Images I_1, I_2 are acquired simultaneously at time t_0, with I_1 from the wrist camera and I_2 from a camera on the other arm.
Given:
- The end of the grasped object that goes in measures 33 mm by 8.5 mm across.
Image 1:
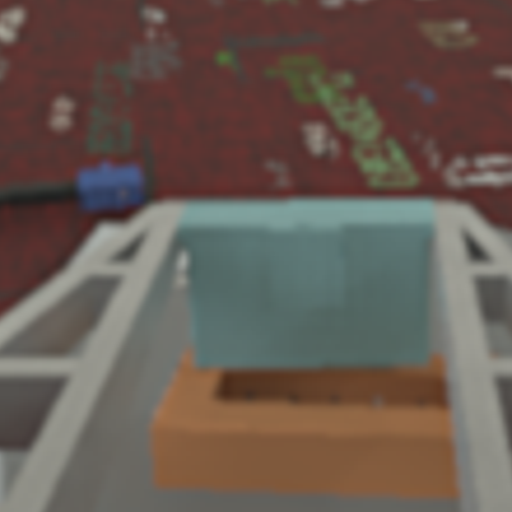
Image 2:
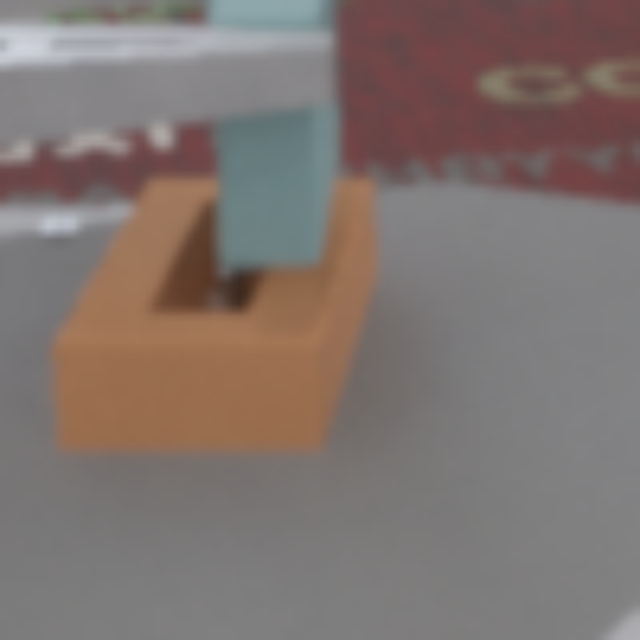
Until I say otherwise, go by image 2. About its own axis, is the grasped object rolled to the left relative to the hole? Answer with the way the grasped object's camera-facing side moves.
no

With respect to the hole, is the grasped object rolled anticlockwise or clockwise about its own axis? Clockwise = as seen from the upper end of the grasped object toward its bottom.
anticlockwise

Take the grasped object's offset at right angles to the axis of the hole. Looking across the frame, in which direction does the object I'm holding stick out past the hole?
To the right.

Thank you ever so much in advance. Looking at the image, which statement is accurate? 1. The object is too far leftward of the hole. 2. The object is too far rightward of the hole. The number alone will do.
2

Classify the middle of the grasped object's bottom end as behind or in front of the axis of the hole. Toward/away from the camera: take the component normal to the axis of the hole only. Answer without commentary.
behind

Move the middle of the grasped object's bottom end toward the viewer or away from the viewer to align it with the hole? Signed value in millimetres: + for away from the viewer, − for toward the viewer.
-2.7

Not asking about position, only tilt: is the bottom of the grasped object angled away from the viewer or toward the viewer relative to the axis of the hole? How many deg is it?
1° toward

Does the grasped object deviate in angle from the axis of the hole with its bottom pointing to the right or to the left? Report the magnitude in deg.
1° left

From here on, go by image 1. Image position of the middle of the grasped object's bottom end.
(313, 354)

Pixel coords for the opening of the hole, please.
(334, 388)

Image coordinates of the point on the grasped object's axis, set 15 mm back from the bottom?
(309, 257)

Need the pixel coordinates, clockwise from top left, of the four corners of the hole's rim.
(222, 369), (455, 376), (454, 408), (209, 401)

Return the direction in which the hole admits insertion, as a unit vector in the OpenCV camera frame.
[0.01, 0.94, 0.34]

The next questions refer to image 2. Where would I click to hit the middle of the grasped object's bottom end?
(282, 213)

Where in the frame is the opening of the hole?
(224, 253)

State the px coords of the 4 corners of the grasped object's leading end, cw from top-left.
(249, 164), (338, 163), (318, 267), (218, 268)

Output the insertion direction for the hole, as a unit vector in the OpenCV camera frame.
[-0.03, 0.92, 0.40]

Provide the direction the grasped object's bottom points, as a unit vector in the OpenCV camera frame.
[-0.04, 0.92, 0.39]

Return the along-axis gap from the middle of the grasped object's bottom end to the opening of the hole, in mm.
2.7

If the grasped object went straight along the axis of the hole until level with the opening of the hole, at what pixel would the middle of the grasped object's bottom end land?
(283, 241)

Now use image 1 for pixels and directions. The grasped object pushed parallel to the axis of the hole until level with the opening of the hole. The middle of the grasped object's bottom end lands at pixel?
(314, 370)

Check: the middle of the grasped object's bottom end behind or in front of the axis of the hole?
behind
